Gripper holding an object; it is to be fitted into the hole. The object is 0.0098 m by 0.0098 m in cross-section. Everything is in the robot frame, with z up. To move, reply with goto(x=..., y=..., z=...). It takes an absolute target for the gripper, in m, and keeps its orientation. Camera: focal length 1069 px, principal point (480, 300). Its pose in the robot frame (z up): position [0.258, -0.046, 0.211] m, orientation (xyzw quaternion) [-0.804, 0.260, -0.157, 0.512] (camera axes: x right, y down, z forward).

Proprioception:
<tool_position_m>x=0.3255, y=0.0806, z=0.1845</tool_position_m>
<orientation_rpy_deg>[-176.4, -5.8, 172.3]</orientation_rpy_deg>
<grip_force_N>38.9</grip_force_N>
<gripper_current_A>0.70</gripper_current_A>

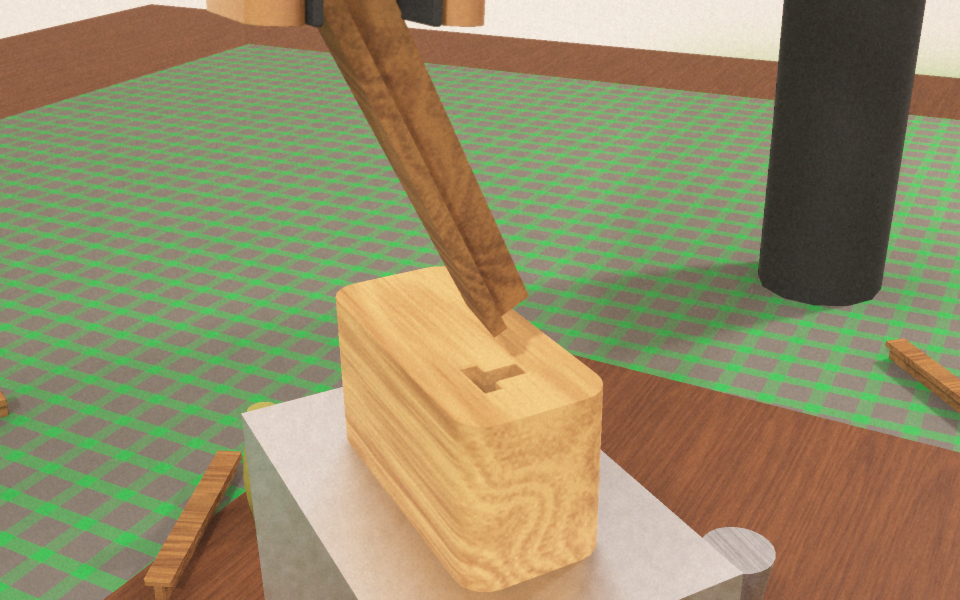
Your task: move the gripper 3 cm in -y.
goto(x=0.3255, y=0.0506, z=0.1845)
